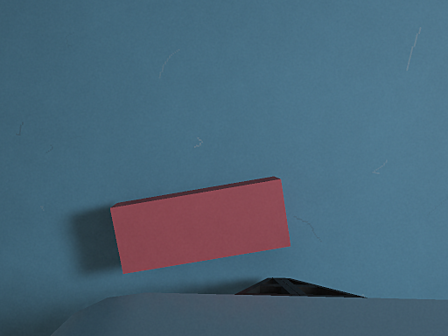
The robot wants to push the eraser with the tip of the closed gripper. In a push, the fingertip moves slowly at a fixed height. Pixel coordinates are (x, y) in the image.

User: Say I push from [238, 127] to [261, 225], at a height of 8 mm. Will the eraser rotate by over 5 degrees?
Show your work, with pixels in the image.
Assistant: In the image, it goes mostly down.
The center of mass is at [200, 223].
The push's line passes right of the center of mass.
Pushing down, right of the center of mass, turns it clockwise.
Answer: Yes.
